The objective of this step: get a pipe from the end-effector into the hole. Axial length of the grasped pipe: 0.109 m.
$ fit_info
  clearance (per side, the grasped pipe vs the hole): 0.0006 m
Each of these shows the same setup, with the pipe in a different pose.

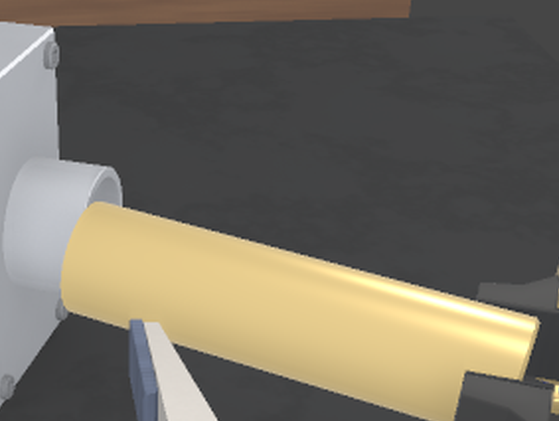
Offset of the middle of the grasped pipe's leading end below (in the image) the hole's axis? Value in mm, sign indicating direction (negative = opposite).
6.6
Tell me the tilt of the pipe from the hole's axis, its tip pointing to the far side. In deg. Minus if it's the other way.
3
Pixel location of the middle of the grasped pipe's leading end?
(86, 257)

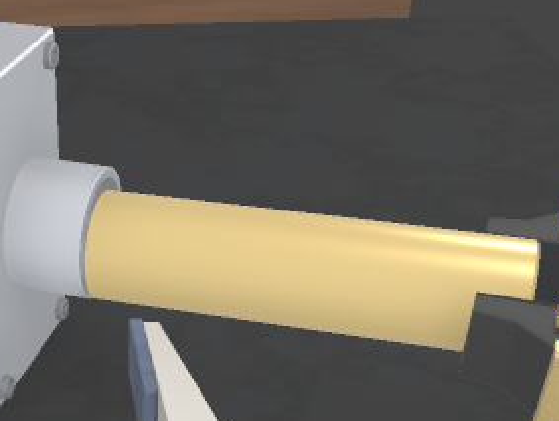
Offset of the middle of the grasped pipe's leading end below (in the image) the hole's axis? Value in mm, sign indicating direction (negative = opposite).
2.7
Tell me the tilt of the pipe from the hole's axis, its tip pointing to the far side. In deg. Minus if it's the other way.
-1
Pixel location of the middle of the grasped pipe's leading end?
(102, 244)

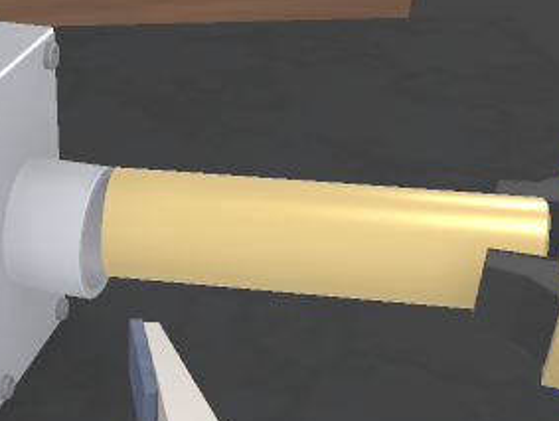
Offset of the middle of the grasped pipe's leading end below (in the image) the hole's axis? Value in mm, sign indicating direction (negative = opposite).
-3.6
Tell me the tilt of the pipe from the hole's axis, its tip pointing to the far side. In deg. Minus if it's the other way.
-6
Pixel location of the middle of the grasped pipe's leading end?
(113, 222)

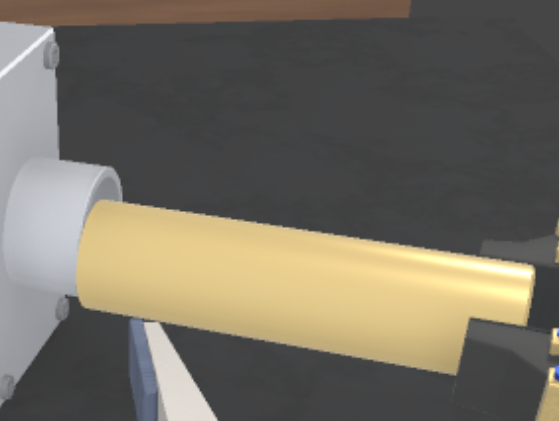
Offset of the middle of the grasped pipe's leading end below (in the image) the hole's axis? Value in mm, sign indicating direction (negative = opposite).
5.5
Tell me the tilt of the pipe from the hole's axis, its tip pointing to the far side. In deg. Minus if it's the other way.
0
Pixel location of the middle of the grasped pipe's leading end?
(95, 254)

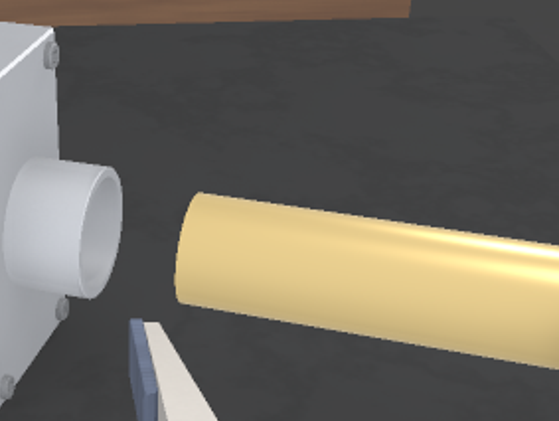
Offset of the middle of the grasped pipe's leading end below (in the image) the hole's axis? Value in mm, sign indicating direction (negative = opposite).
0.0
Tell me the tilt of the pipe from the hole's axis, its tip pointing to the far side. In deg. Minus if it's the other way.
0
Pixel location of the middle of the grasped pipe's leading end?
(191, 248)

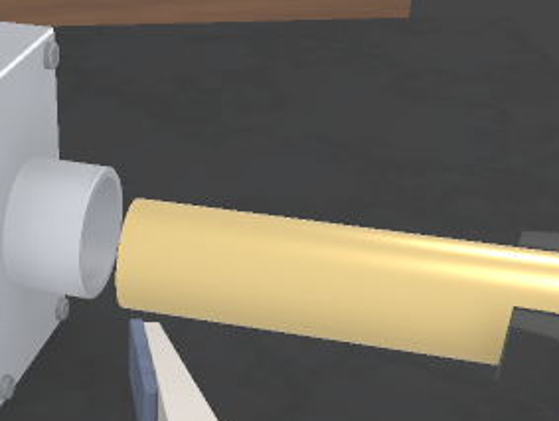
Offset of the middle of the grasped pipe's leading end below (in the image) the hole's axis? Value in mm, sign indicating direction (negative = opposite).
3.8
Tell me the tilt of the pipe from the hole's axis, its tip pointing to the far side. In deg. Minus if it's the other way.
-3
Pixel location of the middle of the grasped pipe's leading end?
(131, 253)

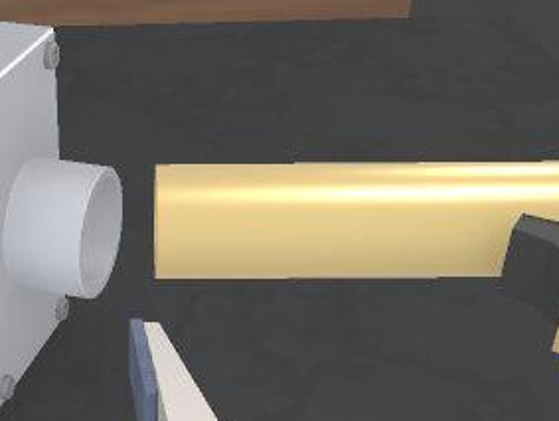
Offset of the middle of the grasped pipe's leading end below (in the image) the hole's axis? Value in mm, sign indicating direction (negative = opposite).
-5.2
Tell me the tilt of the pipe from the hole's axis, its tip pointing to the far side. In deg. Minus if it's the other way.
-16
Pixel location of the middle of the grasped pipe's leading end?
(155, 222)

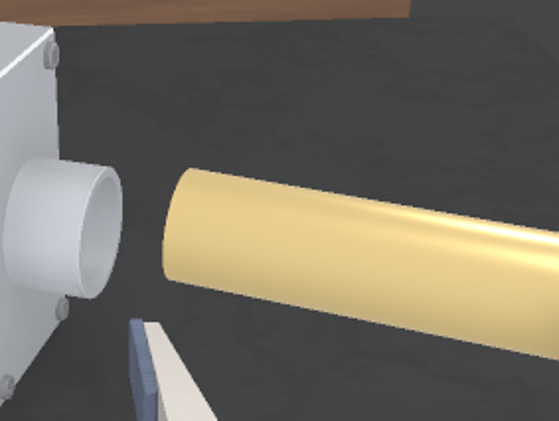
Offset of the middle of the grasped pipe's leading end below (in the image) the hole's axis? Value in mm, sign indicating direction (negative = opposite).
-5.6
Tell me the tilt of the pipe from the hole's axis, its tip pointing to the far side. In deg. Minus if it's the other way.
1
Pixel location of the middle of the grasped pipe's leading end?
(181, 224)
